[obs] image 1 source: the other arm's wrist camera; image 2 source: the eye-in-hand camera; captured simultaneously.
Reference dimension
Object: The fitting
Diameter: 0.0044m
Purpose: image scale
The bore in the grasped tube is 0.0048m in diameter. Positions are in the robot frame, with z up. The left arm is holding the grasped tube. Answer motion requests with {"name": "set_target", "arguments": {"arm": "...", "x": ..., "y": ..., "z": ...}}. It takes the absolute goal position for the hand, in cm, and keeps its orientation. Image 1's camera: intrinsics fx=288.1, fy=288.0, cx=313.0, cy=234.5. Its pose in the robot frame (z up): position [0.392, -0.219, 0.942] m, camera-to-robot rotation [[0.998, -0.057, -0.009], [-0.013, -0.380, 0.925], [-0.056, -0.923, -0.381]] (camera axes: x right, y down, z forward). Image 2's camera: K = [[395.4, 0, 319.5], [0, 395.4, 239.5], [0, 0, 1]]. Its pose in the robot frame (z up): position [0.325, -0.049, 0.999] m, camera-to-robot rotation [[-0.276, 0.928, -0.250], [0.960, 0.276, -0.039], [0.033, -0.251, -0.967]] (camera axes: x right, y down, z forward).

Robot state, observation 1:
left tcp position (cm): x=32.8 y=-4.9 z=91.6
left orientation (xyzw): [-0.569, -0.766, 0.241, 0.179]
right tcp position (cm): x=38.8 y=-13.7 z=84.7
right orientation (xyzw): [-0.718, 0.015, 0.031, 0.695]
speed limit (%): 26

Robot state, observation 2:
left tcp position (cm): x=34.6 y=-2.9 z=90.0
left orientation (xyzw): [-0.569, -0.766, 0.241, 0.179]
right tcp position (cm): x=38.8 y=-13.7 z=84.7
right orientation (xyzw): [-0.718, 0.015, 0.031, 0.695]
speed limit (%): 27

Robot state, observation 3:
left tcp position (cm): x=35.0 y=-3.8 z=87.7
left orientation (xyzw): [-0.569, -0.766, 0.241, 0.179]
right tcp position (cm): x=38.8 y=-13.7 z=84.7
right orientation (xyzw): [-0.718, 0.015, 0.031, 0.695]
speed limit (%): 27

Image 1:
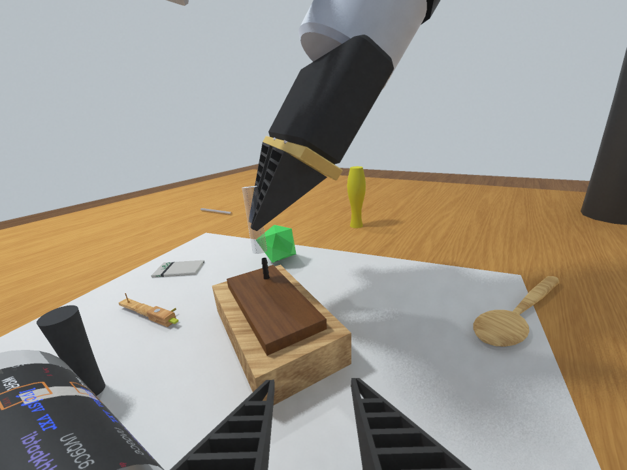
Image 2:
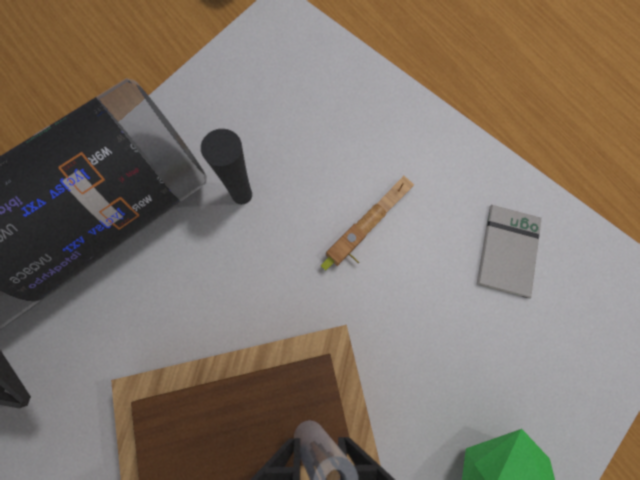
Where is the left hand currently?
x=35.0 y=-3.8 z=87.7
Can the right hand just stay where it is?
{"name": "set_target", "arguments": {"arm": "right", "x": 38.8, "y": -13.7, "z": 84.7}}
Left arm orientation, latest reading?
[-0.569, -0.766, 0.241, 0.179]
